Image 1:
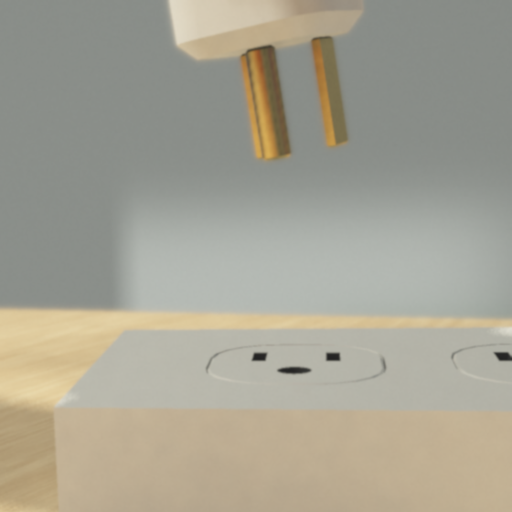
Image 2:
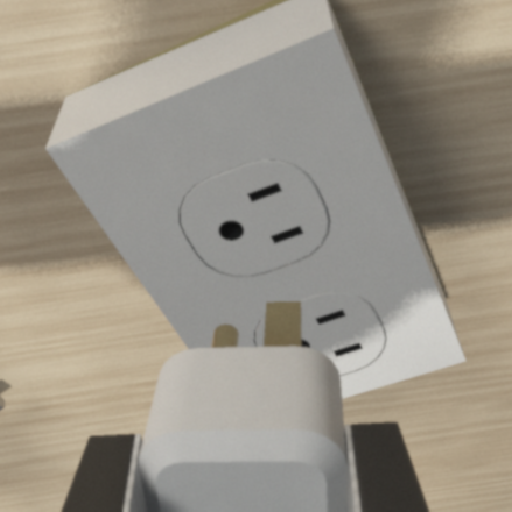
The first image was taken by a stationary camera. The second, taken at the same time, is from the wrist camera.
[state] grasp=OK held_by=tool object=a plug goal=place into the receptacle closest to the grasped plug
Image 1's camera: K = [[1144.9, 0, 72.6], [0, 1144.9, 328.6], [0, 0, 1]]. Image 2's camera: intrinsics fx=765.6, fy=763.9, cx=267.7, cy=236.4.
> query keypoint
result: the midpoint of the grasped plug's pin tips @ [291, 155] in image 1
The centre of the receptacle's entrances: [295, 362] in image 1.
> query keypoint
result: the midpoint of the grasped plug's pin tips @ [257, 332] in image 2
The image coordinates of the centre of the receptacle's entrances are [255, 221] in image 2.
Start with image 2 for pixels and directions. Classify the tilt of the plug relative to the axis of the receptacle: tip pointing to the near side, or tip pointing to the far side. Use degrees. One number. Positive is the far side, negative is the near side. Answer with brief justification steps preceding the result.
If it were straight, the plug would be seen about 44° from end-on
It's seen about 37° from end-on
Its tail end leans 44 - 37 = 7° to the near side, so its tip points to the far side
So: +7
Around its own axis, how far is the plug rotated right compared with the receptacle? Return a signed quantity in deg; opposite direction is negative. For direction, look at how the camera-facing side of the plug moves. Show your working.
Across its tip, its midline runs from [214, 333] to [301, 331]
Matched to the receptacle, that would run from [218, 345] to [298, 318]
So it's rolled about 20° right
So: +20
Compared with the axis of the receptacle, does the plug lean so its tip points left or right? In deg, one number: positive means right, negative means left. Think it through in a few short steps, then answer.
Tip at [257, 332]
30 mm back along its center line: [248, 450]
If it were straight, that would be at [261, 467]
The difference has a component of 12.7 px left
At about 6.48 px/mm, that's 12.7 / 6.48 = 2.0 mm
Its tail end leans asin(2.0 / 30) = 4° that way, so its tip points right
So: +4
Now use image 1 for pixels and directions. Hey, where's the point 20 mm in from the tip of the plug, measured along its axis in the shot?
[271, 33]
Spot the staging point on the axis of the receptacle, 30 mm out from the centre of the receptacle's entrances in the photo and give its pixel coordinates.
[293, 187]
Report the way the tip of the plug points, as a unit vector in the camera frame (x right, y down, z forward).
[0.19, 0.97, 0.16]
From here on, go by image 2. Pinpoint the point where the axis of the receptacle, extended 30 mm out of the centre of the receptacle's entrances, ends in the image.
[257, 313]
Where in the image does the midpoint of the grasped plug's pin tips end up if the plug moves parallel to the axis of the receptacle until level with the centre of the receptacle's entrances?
[254, 221]
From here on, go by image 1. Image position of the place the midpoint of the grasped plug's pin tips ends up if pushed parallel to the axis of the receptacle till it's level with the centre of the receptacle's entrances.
[293, 362]
